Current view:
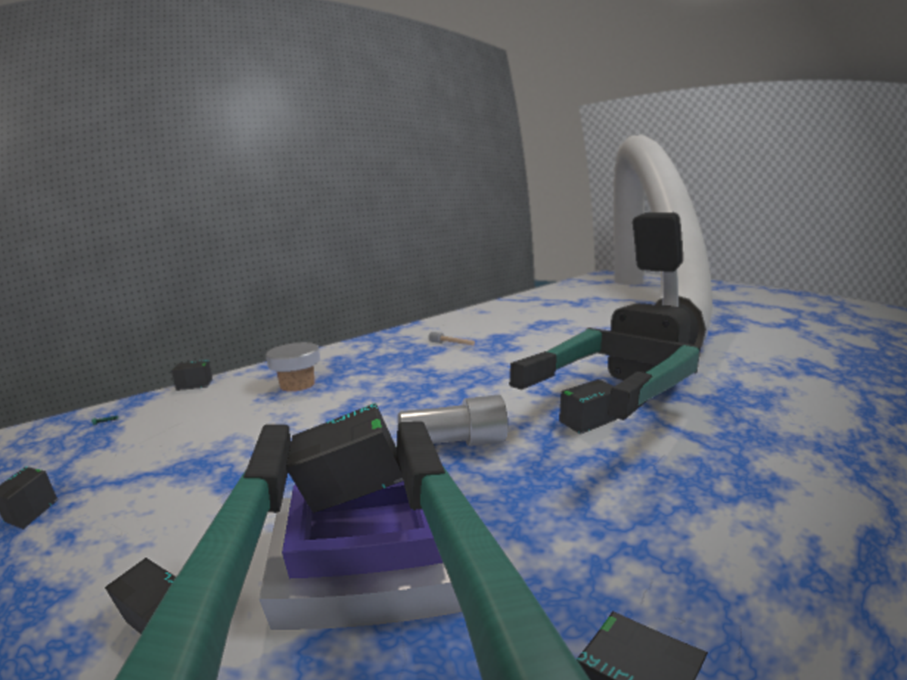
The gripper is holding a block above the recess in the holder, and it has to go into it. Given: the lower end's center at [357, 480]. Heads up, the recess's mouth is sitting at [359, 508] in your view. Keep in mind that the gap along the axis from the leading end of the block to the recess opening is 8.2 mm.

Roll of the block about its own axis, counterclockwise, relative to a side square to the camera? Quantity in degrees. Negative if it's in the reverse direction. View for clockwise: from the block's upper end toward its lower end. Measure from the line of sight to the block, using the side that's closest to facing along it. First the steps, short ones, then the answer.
Across its lower end, its midline runs from [317, 495] to [399, 464]
Square to the camera, that would run from [317, 500] to [396, 459]
So it's rolled about 13° clockwise
Final answer: -13
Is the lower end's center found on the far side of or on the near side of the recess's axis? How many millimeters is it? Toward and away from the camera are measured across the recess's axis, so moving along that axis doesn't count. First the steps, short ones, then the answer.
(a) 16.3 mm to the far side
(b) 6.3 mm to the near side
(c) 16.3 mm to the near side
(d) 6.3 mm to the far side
Lower end at [357, 480], recess at [359, 508]
Gap along the axis ≈ 8.2 mm
Pushed straight in, it lands at [359, 498]
Its miss has a component of 10.2 px to the far side
Scale that way ≈ 1.63 px/mm
Offset = 10.2 / 1.63 = 6.3 mm
Final answer: d
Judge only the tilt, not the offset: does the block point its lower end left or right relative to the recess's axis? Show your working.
Lower end at [357, 480]
20 mm back along its center line: [334, 437]
If it were straight, that would be at [351, 432]
The difference has a component of 17.5 px left
At about 2.96 px/mm, that's 17.5 / 2.96 = 5.9 mm
Its upper end leans asin(5.9 / 20) = 17° that way, so its lower end points right
Final answer: right
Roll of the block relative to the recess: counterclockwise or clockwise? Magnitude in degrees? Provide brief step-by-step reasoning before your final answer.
Across its lower end, its midline runs from [317, 495] to [399, 464]
Matched to the recess, that would run from [317, 495] to [399, 464]
So it's rolled about 0°
Final answer: 0°
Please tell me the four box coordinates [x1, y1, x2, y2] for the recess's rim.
[303, 481, 420, 537]
